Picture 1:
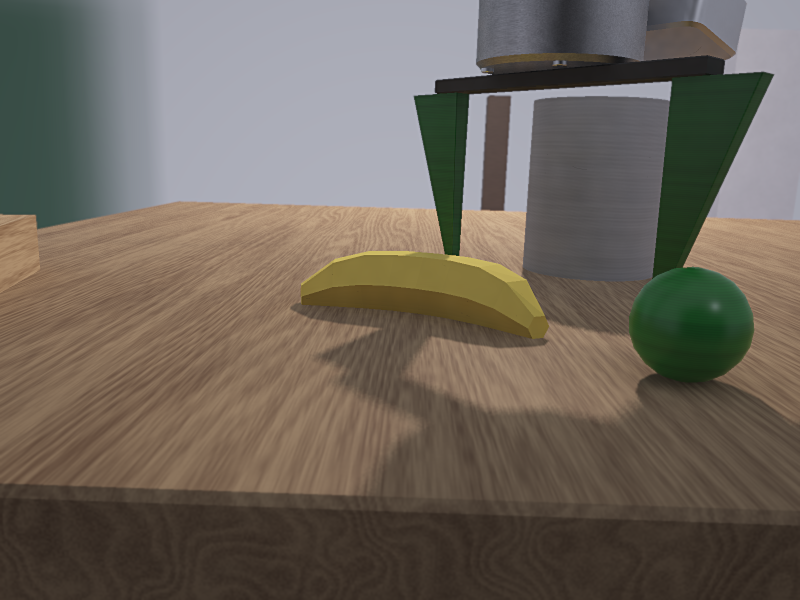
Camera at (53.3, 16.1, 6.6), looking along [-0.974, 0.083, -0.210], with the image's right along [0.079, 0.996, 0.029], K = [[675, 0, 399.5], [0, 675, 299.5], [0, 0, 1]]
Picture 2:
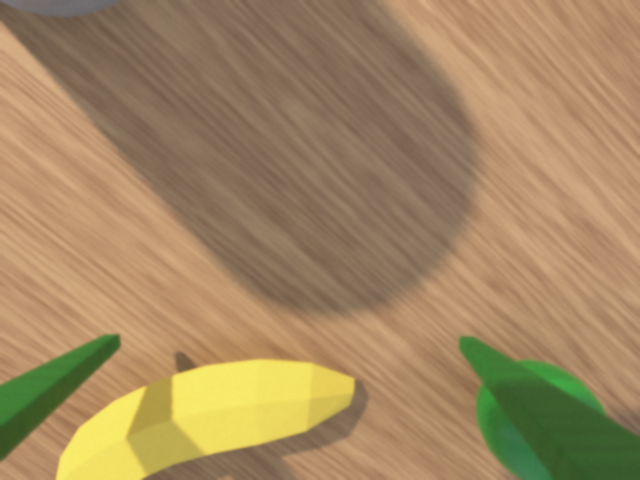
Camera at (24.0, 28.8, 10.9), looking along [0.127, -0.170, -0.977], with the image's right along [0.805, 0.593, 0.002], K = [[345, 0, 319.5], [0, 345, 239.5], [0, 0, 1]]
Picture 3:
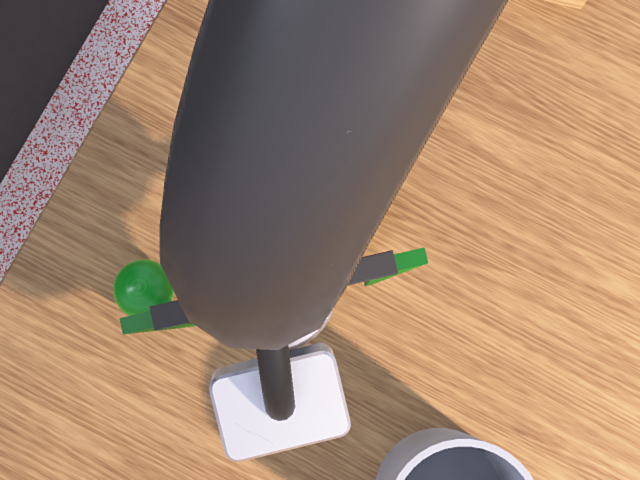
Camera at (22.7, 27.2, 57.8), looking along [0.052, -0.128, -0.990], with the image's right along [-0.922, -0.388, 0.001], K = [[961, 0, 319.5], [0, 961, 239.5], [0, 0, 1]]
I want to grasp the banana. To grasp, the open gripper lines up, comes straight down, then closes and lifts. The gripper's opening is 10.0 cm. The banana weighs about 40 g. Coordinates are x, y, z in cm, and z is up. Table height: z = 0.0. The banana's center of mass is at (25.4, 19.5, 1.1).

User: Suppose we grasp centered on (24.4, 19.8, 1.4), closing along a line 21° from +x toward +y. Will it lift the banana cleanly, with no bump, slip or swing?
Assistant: No.
